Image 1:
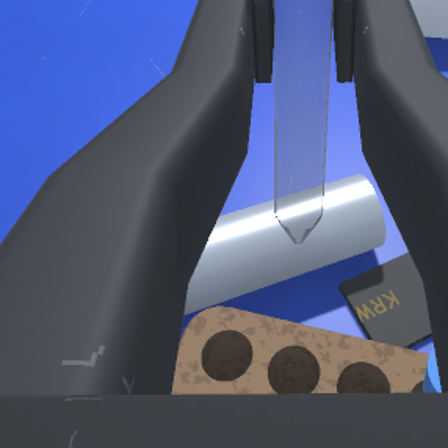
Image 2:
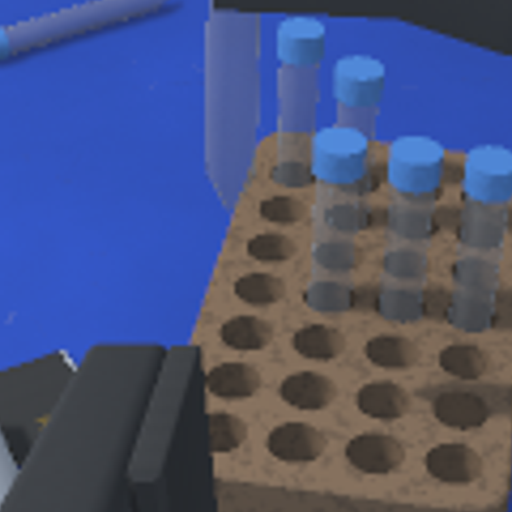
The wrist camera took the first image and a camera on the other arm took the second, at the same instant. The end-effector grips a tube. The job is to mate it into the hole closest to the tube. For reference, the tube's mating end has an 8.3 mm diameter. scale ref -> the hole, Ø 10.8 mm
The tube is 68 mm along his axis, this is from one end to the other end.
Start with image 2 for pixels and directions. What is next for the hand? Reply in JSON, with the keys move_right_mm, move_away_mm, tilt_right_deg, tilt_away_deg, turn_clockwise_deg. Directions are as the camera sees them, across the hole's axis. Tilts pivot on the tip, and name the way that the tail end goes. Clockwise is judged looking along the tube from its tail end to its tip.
{"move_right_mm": 0.8, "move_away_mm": -0.4, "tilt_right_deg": 0, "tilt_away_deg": 0, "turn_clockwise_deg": 0}

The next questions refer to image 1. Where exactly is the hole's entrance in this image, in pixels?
[293, 371]

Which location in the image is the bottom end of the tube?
[297, 239]

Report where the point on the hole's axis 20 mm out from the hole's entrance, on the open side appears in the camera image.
[294, 311]

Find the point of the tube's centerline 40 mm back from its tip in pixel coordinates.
[302, 55]

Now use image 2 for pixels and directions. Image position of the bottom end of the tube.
[230, 208]

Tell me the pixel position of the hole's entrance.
[233, 380]

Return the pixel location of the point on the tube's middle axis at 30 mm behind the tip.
[233, 55]

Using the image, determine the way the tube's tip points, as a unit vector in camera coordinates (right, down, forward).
[-0.10, 0.73, 0.67]

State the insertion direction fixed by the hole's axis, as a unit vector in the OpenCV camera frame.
[-0.10, 0.73, 0.68]

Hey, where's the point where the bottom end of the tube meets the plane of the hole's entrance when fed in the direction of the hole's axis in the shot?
[229, 379]

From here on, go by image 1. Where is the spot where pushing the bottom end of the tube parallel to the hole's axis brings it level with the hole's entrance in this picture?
[295, 367]
